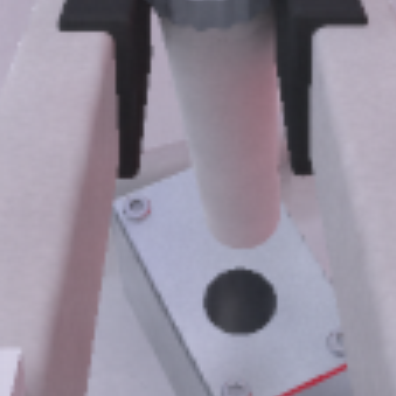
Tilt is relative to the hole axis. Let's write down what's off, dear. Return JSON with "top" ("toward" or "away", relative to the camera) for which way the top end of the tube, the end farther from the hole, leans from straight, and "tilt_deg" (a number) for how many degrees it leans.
{"top": "toward", "tilt_deg": 12}
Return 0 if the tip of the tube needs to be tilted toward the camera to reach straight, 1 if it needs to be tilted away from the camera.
0
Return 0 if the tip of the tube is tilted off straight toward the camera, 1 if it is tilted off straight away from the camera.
1
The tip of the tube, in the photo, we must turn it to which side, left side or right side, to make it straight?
left
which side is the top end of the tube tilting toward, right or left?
left
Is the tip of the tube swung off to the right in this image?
Yes.
